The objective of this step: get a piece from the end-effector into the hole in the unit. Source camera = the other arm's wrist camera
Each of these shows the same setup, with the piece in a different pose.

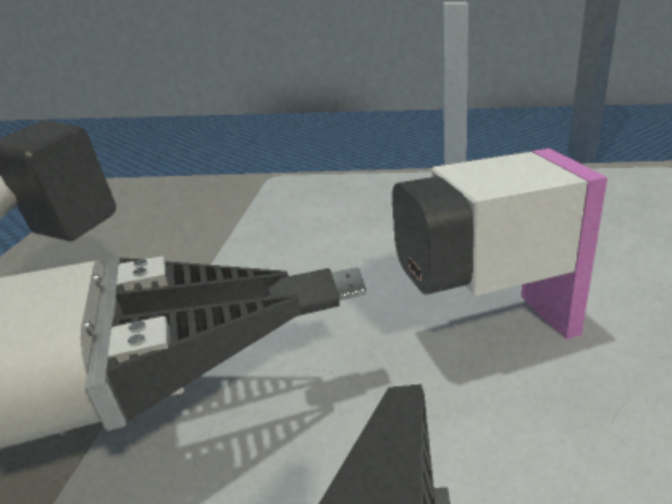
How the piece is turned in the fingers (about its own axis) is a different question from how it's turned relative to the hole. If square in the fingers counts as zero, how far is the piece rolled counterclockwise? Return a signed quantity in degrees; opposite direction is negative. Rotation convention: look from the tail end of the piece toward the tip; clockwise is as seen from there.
-30.0

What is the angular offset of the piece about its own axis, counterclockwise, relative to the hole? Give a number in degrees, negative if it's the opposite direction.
-30.0

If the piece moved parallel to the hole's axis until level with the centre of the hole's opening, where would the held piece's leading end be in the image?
(414, 269)

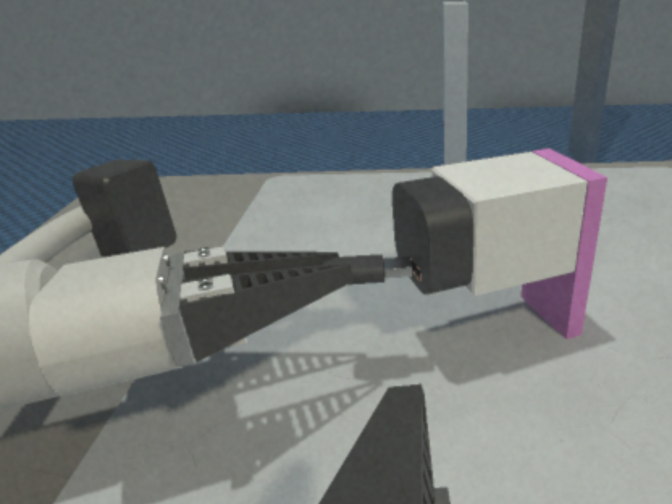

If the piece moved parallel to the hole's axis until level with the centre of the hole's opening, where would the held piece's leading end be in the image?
(415, 265)

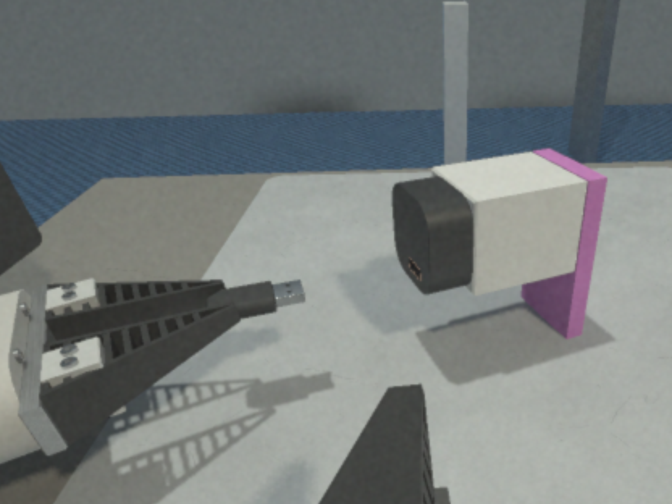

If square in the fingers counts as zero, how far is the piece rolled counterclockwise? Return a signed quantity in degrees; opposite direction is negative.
-3.6

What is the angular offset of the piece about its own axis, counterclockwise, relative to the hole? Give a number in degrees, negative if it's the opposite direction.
-1.7

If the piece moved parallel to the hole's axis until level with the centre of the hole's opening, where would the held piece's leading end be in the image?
(409, 267)

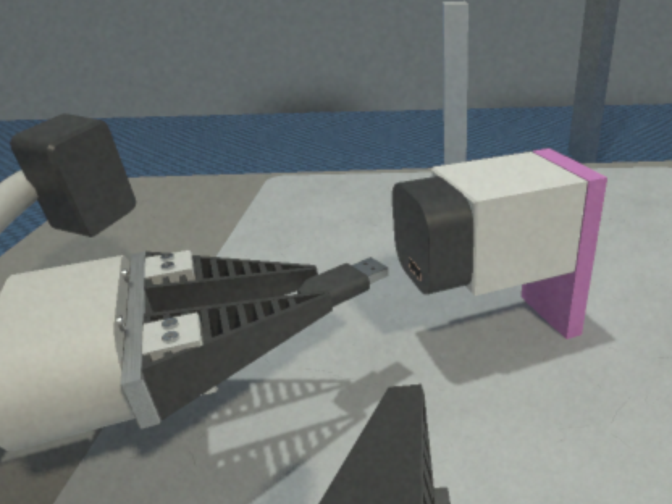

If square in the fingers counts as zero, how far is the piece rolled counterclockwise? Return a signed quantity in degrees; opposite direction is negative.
-3.6

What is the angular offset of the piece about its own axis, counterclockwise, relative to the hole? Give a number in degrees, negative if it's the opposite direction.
-3.5

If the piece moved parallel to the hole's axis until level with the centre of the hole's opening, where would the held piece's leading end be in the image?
(412, 259)

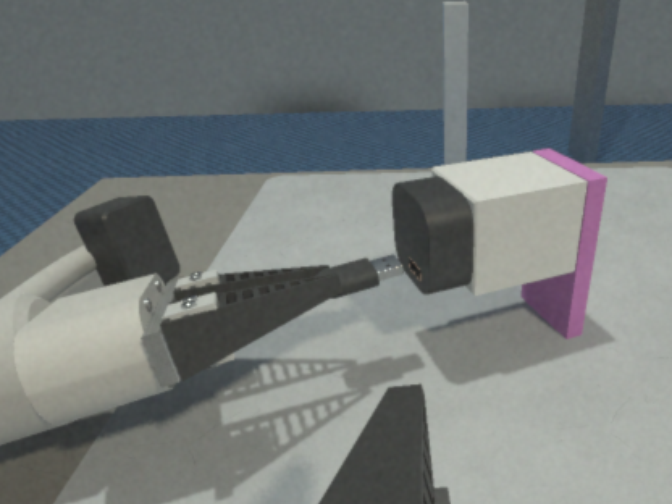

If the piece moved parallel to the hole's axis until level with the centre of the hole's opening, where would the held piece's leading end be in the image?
(411, 261)

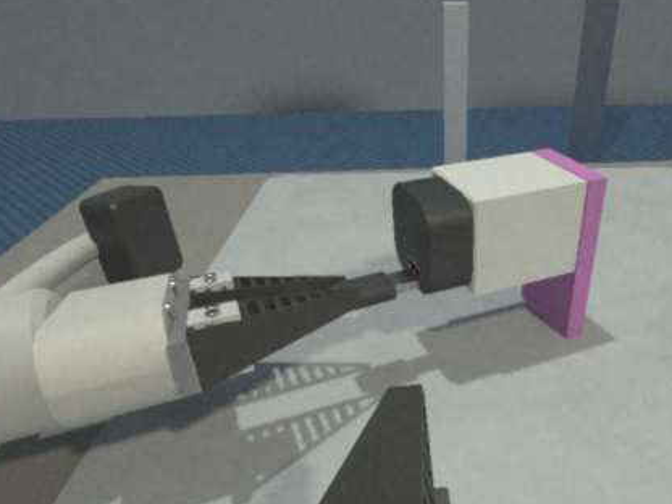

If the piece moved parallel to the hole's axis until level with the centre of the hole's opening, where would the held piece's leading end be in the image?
(415, 277)

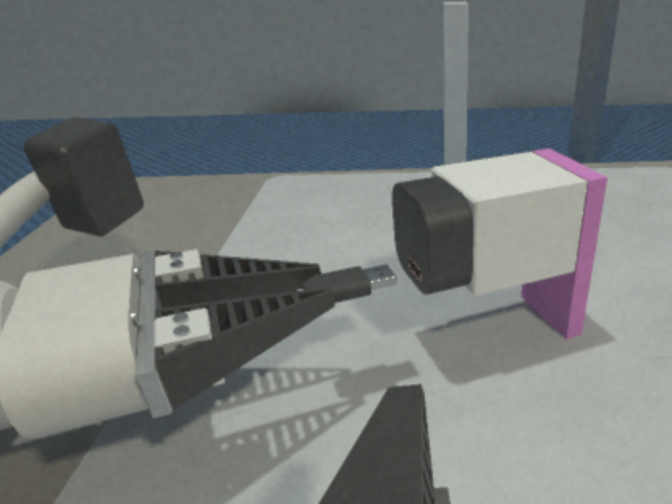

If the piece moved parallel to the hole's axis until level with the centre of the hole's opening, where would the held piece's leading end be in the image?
(415, 269)
